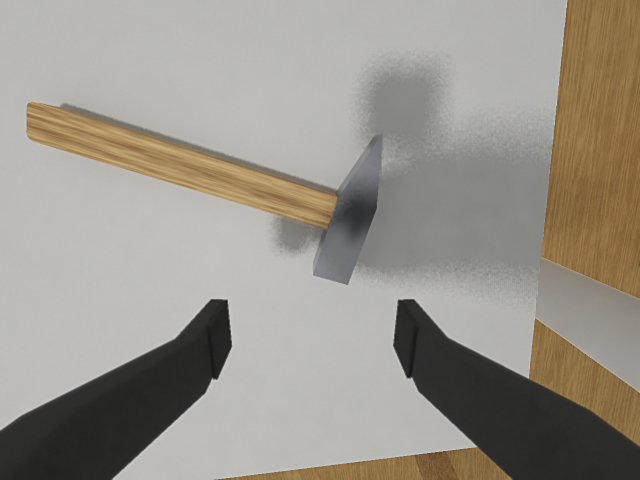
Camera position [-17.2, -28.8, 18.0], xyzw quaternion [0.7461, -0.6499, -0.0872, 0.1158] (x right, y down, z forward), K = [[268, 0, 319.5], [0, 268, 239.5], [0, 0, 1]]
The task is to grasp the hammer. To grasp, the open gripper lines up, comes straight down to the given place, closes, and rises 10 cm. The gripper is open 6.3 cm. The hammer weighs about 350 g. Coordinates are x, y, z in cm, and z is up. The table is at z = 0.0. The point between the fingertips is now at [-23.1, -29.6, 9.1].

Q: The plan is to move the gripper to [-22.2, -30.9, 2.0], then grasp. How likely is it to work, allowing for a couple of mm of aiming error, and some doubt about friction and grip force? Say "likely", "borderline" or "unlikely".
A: likely

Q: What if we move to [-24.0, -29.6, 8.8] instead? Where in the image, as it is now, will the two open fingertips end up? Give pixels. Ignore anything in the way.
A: [231, 336] and [387, 336]

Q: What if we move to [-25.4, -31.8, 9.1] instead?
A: [281, 377] and [433, 376]

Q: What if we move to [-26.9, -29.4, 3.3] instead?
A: [252, 321] and [352, 321]

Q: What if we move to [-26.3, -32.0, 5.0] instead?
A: [291, 334] and [402, 334]

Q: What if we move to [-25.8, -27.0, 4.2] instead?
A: [207, 308] and [316, 308]

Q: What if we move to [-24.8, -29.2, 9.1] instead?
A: [217, 359] and [375, 358]
